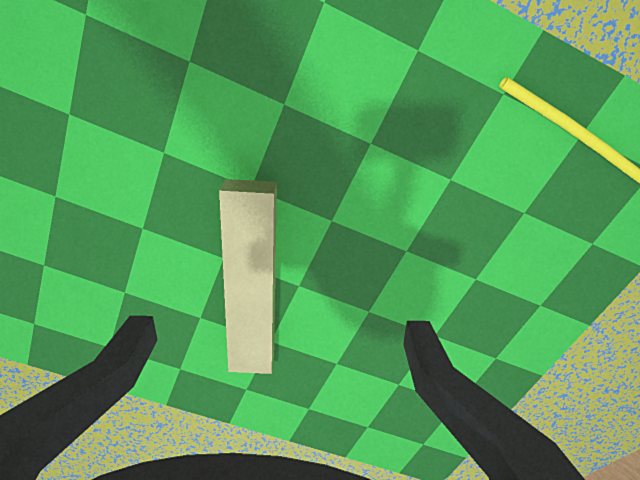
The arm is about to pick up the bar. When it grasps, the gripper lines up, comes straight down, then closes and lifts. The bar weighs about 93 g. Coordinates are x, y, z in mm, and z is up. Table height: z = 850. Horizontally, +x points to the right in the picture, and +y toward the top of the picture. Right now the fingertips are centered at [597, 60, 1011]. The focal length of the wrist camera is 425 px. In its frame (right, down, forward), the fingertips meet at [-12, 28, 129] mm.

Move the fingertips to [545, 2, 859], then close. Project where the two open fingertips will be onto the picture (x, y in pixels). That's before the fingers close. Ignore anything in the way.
[169, 252] and [280, 254]

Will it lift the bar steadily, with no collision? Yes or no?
Yes
